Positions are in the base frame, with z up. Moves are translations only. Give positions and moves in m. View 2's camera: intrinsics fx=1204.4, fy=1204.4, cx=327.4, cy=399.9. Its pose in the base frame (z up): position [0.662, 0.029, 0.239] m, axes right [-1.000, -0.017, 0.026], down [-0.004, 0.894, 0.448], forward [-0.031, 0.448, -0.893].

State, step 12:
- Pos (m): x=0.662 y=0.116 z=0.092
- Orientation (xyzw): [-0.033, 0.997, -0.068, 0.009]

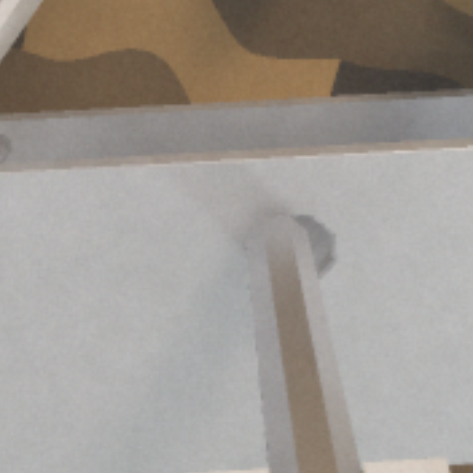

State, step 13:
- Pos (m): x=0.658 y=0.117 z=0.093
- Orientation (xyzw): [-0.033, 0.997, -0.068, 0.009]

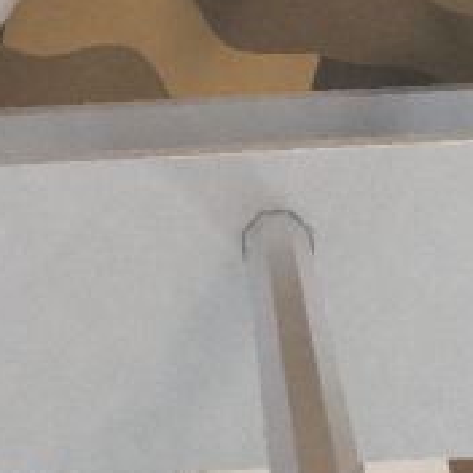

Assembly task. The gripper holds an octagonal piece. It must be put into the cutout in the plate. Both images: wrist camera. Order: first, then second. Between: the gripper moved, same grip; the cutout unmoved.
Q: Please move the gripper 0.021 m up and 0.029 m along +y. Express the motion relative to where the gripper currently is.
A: x=0.000 y=0.029 z=0.021
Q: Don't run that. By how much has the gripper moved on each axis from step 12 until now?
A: x=-0.004 y=0.001 z=0.001
